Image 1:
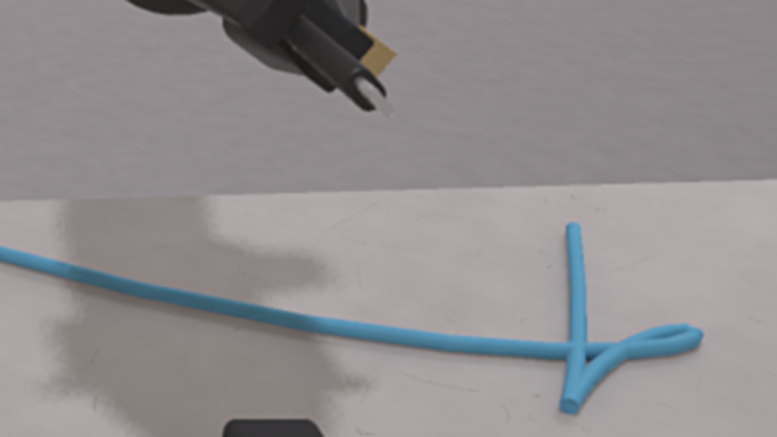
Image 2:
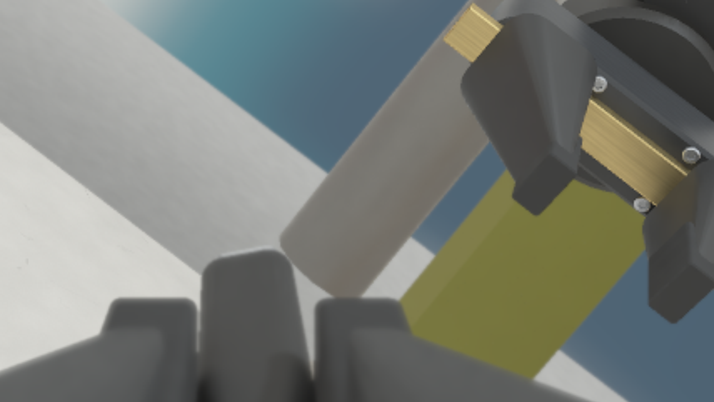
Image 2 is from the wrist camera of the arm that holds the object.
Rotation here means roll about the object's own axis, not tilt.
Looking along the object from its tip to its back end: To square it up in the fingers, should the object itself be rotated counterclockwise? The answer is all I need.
yes
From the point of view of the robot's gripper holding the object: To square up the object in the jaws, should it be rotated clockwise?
yes
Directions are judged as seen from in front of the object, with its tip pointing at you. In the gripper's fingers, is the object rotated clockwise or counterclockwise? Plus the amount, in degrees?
clockwise, 10.2 deg
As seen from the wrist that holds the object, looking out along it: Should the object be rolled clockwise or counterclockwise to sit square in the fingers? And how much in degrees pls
clockwise, 10.2 deg
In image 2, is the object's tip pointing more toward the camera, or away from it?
away
